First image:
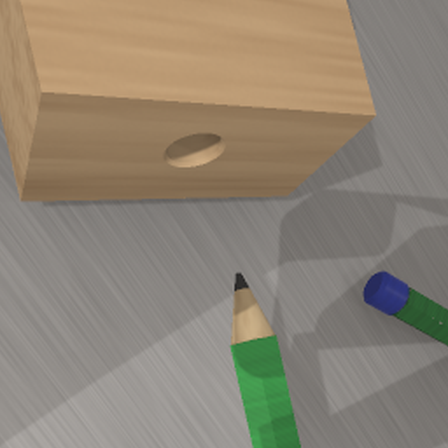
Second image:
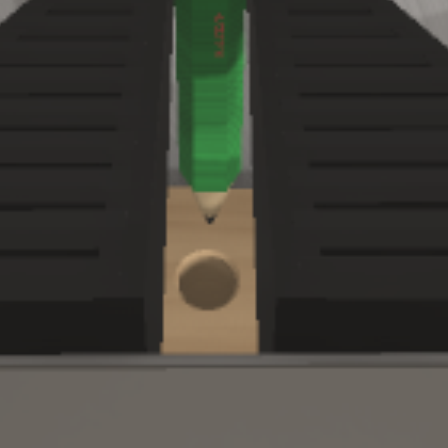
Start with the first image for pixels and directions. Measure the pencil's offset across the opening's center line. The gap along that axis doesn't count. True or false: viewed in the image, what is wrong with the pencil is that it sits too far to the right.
True
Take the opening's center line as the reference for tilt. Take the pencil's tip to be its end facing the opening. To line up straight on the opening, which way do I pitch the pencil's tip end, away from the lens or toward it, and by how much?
Away from the lens, 5°
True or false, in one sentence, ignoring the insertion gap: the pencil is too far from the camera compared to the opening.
False, it is not too far from the camera.
